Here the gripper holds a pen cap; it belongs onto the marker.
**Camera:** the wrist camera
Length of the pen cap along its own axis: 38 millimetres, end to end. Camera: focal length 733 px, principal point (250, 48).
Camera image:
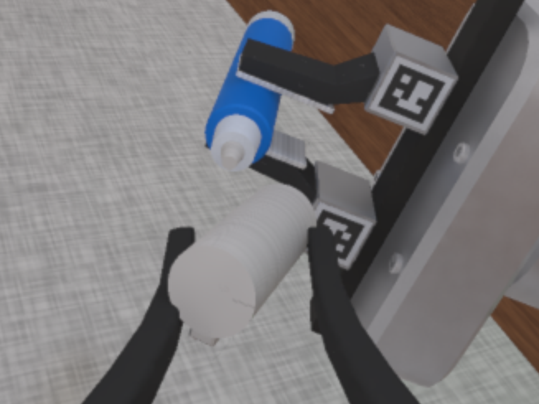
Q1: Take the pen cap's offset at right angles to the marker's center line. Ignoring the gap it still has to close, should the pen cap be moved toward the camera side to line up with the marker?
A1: Yes
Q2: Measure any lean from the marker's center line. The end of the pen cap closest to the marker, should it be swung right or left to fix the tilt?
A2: It should be swung left.
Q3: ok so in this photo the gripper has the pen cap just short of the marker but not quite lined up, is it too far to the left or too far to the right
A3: too far to the right
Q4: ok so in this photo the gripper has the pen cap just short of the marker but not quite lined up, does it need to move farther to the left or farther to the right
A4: farther to the left
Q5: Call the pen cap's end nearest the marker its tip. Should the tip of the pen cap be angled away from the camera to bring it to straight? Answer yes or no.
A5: no
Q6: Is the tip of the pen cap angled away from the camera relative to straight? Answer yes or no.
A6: yes
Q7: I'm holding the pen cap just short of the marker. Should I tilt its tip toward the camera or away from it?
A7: Toward the camera.
